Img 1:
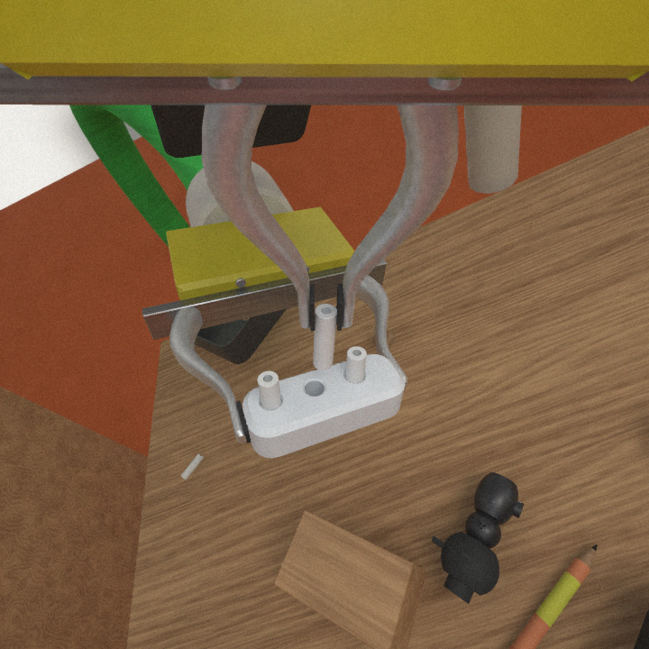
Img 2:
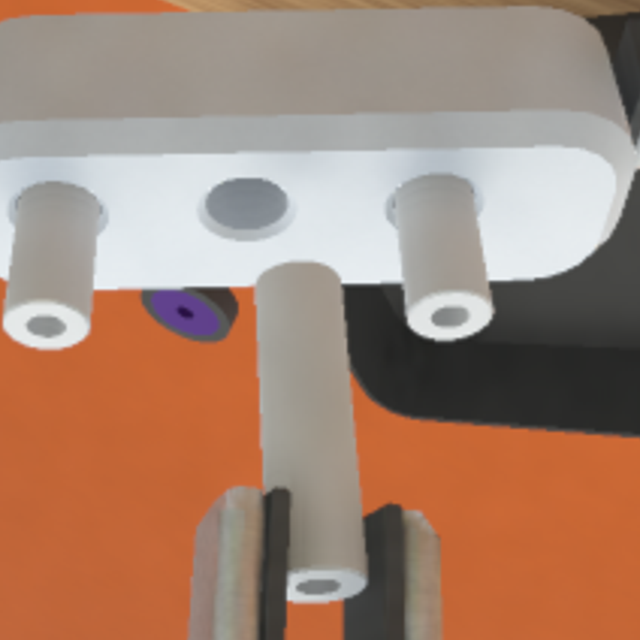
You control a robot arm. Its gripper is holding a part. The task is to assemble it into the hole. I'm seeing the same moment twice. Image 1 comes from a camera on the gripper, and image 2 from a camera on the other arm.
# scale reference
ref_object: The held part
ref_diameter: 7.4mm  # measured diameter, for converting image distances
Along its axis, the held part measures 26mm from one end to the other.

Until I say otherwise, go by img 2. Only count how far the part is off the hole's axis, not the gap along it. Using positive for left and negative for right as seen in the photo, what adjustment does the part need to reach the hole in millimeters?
+4 mm
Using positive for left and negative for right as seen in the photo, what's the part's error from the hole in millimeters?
-4 mm
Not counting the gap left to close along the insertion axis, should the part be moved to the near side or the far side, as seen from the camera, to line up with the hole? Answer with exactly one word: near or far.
far
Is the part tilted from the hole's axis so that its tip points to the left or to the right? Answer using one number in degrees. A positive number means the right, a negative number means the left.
-1
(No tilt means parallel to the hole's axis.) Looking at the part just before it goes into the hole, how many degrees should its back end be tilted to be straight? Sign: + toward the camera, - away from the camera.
+4°
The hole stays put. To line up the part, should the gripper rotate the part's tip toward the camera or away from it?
Rotate the tip 4° away from the camera.
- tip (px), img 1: (322, 362)
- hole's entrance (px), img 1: (314, 387)
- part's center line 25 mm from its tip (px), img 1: (326, 313)
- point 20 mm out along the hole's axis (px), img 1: (313, 350)
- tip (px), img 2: (298, 284)
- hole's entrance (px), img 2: (247, 210)
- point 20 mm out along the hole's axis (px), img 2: (250, 397)
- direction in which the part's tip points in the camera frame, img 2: [-0.05, -0.81, 0.59]
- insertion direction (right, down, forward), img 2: [-0.03, -0.77, 0.64]
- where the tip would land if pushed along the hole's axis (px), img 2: (293, 195)
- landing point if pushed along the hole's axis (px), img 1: (322, 380)
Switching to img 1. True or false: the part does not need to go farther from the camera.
True
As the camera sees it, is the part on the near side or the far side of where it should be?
the far side
